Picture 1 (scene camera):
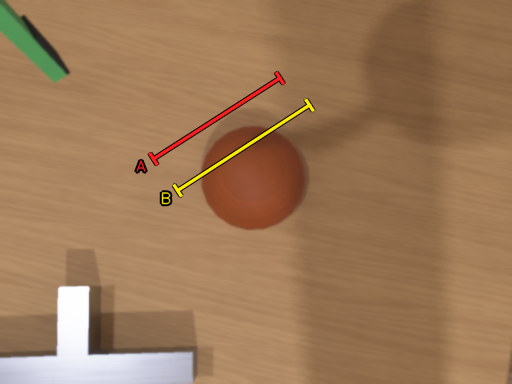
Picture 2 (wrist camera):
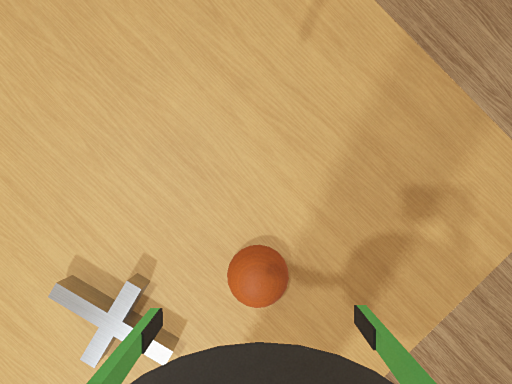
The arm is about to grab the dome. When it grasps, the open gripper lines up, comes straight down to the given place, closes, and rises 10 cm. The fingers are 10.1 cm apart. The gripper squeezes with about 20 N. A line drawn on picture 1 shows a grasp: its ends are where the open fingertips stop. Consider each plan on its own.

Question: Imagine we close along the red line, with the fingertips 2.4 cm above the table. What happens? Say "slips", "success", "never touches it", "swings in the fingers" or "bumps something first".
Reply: never touches it

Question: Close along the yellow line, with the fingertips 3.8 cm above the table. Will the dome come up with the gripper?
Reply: No.
